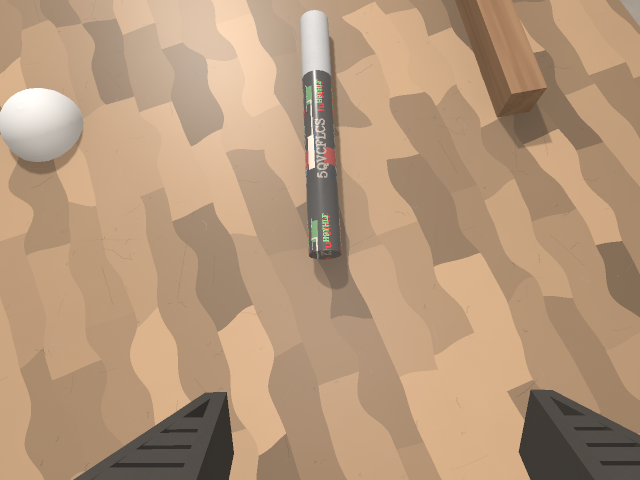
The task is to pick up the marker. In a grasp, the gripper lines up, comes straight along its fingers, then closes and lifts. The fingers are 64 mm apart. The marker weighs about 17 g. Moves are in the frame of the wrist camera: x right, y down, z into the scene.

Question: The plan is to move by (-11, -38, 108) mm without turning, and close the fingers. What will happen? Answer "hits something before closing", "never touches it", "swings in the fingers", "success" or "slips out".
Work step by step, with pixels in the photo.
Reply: Open fingertips: (251, 245) and (393, 243)
Their height above the table: 23 mm
Way in: clear.
Between the pads: nothing. They close 5 mm short of it.
Answer: never touches it

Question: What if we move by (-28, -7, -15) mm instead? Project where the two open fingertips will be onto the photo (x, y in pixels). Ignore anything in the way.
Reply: (64, 421) and (409, 419)

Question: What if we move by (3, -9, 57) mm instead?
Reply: (270, 331) and (457, 329)

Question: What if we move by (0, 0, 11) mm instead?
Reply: (239, 405) and (503, 403)

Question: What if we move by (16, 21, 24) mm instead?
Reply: (306, 464) and (544, 463)

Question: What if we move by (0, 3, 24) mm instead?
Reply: (247, 400) and (484, 399)

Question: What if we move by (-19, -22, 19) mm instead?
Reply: (174, 310) and (419, 307)
